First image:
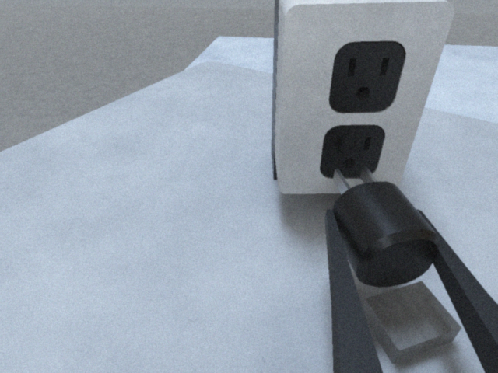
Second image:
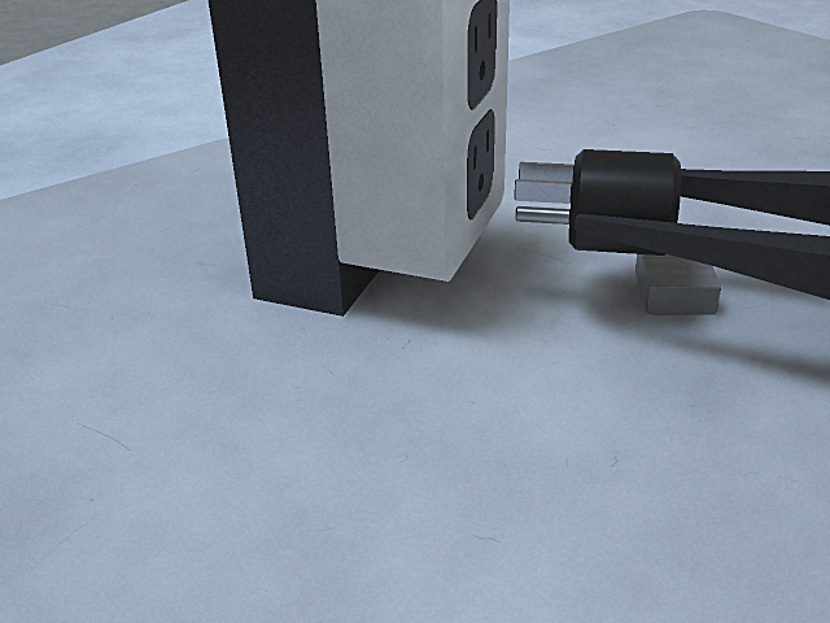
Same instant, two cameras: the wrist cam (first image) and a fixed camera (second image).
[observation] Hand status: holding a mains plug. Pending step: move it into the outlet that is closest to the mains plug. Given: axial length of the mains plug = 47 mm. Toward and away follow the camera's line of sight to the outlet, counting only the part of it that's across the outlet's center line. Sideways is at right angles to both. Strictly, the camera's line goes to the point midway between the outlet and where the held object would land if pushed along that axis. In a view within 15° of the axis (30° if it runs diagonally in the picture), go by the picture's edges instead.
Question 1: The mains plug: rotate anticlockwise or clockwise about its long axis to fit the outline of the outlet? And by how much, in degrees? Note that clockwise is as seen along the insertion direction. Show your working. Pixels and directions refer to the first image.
Across its leading end, its midline runs from (332, 183) to (361, 180)
Matched to the outlet, that would run from (332, 183) to (362, 179)
So it's rolled about 1° clockwise
So: Anticlockwise, 1 degree

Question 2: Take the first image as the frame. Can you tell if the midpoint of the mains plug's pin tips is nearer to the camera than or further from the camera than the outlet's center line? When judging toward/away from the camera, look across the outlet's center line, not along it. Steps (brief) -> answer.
The first image: leading end at (347, 181), outlet at (351, 153)
The second image: leading end at (516, 196), outlet at (481, 164)
Let g be the gap along the axis, d the offset away from the first image's camera, and s the offset to the right in the first image
s ≈ -6.3 mm
In the first image it looks 11.2 mm out along the axis: 0.6 g + 0.8 d + 0.03 s = 11.2
In the second image it looks 12.0 mm out along the axis: 0.96 g + 0.21 d + 0.17 s = 12.0
Solving: g = 12.6 mm, d = 4.8 mm
So: Further

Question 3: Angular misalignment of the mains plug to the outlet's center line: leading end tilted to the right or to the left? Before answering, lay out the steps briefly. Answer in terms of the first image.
Leading end at (347, 181)
30 mm back along its center line: (377, 229)
If it were straight, that would be at (364, 230)
The difference has a component of 12.8 px to the right
At about 2.73 px/mm, that's 12.8 / 2.73 = 4.7 mm
Its back end leans asin(4.7 / 30) = 9° that way, so its leading end points to the left
So: Left

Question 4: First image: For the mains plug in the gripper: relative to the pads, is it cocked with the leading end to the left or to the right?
Left
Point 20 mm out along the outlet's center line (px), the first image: (362, 179)
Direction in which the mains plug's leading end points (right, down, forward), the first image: [-0.16, -0.59, 0.79]
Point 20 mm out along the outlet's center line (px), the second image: (544, 173)
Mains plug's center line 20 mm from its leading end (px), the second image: (582, 200)
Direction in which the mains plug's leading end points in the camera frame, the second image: [-0.98, -0.08, 0.18]
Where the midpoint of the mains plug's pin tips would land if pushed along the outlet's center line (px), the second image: (477, 190)
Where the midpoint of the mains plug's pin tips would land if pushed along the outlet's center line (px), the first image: (341, 165)

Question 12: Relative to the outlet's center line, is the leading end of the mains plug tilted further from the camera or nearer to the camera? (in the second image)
Nearer

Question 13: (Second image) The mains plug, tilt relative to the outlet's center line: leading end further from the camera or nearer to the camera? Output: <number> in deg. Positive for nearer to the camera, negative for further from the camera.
9

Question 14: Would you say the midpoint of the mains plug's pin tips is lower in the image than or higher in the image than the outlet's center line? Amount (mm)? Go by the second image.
Lower, 8.0 mm

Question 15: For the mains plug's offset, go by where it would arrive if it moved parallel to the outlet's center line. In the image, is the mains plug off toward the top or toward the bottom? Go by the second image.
Bottom
